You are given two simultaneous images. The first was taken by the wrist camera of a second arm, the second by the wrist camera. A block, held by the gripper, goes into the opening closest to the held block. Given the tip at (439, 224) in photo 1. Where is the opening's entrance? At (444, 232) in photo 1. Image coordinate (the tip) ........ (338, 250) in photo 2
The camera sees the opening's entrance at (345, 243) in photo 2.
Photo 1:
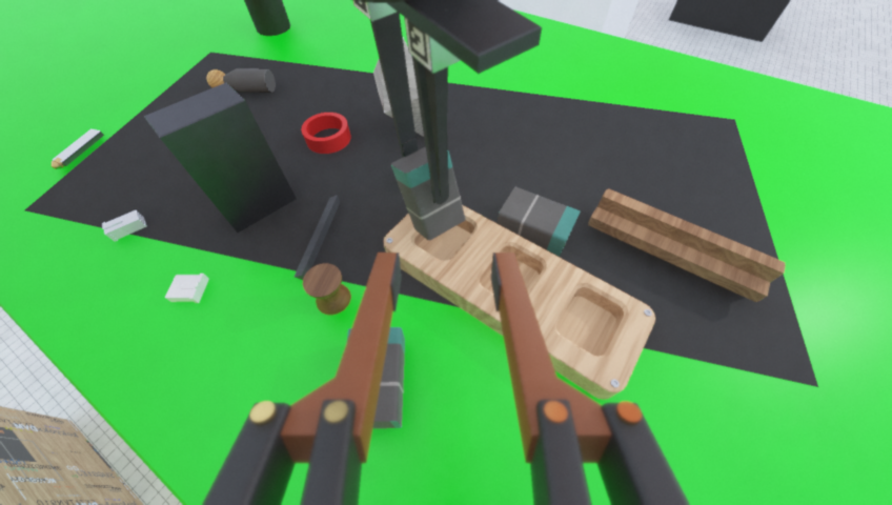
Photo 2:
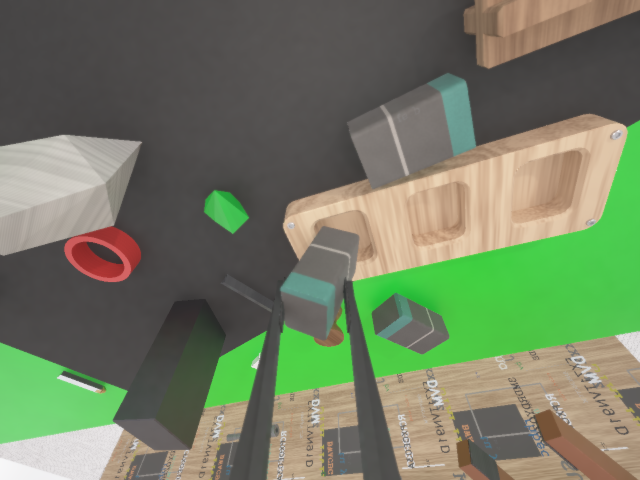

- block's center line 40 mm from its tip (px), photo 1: (423, 170)
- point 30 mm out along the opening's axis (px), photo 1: (443, 202)
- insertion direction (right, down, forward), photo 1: [0.01, 0.56, 0.83]
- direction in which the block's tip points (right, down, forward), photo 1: [0.24, 0.76, 0.61]
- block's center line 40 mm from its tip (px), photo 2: (311, 301)
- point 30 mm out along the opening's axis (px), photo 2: (348, 279)
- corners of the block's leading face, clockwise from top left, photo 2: (321, 225), (360, 234), (355, 274), (320, 264)
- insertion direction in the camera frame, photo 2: [0.02, -0.61, 0.79]
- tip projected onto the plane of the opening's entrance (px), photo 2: (338, 244)
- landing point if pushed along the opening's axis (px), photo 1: (440, 229)
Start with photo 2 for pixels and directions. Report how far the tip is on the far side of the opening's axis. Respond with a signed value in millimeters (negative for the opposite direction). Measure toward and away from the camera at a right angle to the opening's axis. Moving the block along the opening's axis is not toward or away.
0.6
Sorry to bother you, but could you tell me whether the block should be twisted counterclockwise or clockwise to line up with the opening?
Counterclockwise
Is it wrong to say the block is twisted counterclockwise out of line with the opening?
Yes
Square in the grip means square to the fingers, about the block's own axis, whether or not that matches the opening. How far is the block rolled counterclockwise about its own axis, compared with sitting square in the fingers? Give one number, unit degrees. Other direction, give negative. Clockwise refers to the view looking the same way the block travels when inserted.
0
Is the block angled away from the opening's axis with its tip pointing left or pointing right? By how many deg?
right, 22 deg
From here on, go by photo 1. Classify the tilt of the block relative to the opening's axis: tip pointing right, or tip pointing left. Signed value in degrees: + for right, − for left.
12
